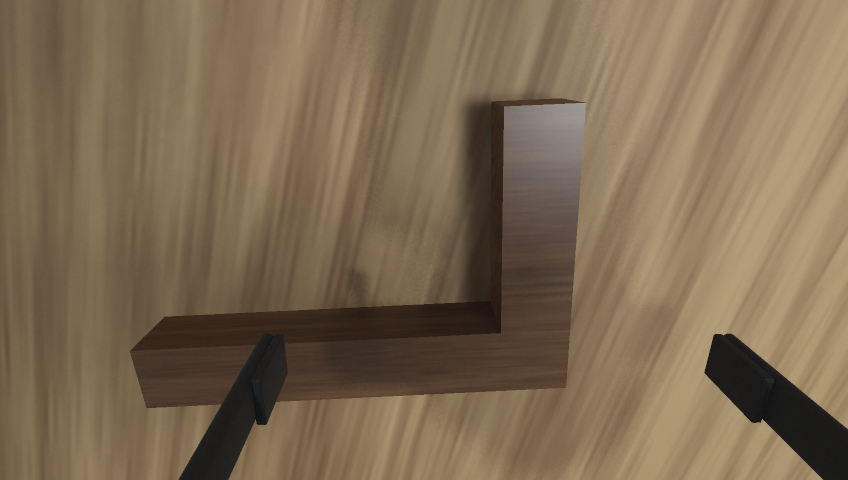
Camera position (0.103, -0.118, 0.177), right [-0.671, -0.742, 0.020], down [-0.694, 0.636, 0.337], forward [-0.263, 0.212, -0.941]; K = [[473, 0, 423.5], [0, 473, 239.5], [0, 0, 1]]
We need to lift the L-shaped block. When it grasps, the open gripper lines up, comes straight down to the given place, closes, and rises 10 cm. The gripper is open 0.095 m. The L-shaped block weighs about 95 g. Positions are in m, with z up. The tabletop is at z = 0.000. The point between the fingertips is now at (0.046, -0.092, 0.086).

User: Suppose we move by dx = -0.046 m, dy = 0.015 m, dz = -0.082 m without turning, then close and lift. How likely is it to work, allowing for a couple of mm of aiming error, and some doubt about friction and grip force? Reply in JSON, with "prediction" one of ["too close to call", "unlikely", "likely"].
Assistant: {"prediction": "unlikely"}
